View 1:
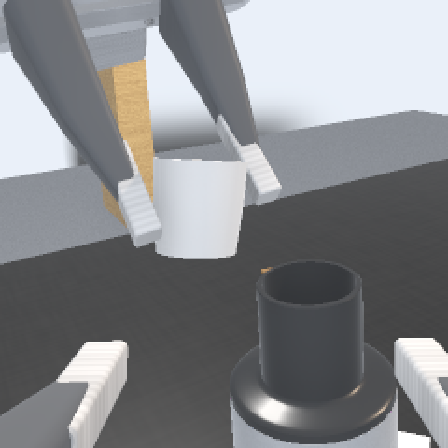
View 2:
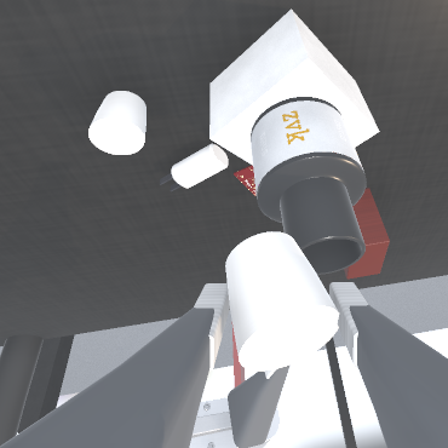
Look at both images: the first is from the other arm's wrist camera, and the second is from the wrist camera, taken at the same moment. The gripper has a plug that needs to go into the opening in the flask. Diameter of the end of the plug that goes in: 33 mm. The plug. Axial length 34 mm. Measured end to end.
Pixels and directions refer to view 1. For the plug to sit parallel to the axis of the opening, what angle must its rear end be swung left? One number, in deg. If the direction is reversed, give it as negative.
6
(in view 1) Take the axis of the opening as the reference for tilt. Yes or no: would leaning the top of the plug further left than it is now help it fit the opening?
yes
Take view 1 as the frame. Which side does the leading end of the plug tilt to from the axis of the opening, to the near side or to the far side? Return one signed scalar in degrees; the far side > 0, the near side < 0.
-14
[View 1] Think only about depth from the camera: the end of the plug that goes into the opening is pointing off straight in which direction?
Toward the camera
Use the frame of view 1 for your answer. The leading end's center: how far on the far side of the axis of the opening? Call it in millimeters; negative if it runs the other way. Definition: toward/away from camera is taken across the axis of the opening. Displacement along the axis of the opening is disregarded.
10.9
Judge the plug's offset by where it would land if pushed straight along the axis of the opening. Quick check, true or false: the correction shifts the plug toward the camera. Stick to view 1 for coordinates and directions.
True
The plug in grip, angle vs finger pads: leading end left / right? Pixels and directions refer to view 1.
left
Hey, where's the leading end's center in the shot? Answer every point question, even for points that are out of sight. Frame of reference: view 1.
[196, 251]
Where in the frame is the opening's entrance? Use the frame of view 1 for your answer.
[308, 281]
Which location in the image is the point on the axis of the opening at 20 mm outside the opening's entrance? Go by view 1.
[306, 228]
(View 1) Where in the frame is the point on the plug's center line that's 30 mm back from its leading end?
[200, 170]
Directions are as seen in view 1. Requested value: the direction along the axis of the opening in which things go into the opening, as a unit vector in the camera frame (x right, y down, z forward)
[0.05, 0.98, 0.20]
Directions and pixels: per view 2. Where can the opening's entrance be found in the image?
[327, 257]
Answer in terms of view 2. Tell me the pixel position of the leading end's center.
[262, 258]
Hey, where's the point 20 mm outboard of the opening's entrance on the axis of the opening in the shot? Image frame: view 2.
[337, 298]
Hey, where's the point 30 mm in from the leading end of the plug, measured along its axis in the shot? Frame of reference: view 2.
[288, 329]
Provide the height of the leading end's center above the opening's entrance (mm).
9.8 mm
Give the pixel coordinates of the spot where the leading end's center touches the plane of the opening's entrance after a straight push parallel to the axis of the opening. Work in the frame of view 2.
[259, 236]
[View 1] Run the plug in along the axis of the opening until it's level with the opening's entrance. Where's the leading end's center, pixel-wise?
[198, 276]
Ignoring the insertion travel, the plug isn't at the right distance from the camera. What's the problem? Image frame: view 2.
It's too close to the camera.
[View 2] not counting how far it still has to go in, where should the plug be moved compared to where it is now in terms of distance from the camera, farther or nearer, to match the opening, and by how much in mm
farther, 30.7 mm
